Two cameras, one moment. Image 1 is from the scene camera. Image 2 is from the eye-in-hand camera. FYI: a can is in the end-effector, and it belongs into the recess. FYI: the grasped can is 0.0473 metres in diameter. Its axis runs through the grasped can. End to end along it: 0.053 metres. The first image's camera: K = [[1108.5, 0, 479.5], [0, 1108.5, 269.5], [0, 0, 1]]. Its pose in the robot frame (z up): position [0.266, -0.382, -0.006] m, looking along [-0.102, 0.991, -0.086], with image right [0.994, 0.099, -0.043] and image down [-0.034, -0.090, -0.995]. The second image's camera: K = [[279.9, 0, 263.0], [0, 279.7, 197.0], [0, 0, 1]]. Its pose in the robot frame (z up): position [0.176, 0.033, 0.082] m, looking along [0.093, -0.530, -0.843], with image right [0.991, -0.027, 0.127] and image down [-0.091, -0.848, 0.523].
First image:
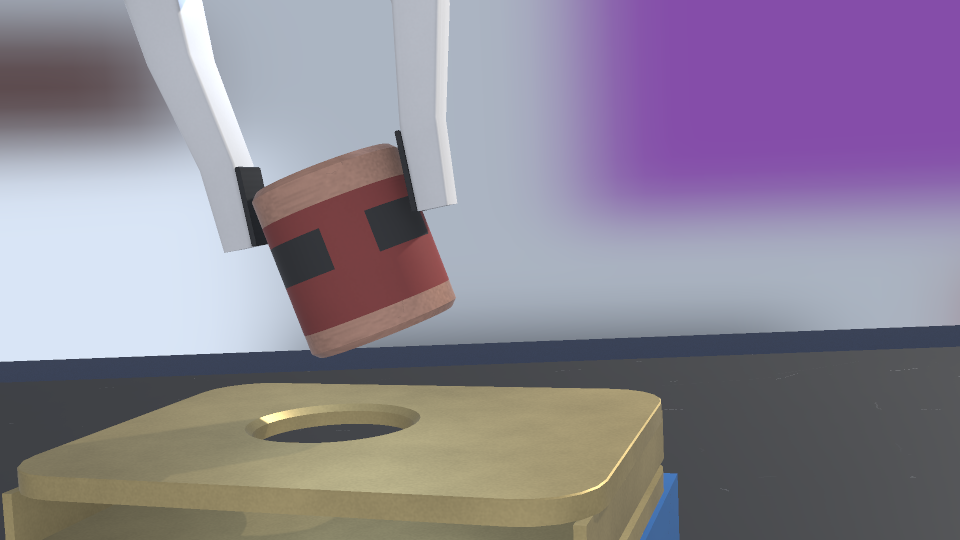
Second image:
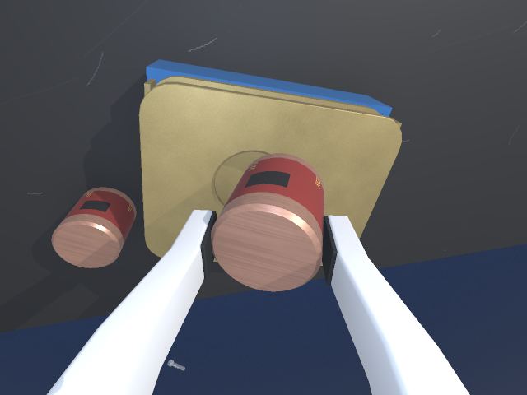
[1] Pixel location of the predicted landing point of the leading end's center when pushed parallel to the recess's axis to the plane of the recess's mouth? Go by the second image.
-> (274, 170)
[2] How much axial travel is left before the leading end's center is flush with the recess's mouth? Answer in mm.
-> 25 mm
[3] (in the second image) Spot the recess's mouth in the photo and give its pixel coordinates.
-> (251, 187)
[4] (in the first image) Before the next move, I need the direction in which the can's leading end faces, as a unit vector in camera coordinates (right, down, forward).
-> [0.36, 0.93, 0.04]
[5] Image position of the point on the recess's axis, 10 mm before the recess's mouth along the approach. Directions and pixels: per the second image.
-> (253, 195)
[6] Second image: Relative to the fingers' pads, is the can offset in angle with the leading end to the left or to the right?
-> right
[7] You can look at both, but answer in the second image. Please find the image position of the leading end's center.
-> (282, 190)
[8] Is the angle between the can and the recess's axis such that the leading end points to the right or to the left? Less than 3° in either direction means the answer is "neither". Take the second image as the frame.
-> right
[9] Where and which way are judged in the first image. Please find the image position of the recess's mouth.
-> (333, 421)
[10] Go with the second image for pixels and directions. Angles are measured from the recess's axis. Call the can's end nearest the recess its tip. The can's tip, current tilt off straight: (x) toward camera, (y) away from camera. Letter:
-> y
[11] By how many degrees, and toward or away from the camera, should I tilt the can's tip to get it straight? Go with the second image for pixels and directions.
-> 4.6 degrees, toward the camera.
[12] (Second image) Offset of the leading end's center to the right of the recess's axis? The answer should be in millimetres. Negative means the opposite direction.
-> 17
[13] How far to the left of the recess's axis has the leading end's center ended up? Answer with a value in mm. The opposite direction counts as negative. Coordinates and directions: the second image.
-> -17
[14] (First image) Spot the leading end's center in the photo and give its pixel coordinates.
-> (386, 331)
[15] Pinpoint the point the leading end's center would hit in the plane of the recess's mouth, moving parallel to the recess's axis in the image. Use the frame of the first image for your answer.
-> (390, 412)
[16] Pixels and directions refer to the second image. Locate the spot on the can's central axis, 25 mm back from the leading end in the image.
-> (274, 215)
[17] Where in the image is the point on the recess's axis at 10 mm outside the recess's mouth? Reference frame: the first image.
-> (331, 389)
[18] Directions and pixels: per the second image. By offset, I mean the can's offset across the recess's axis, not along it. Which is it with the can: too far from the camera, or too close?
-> Too close to the camera, 7 mm.
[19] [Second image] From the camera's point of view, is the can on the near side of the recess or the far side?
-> The near side.
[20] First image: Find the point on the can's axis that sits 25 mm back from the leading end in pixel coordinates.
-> (356, 255)
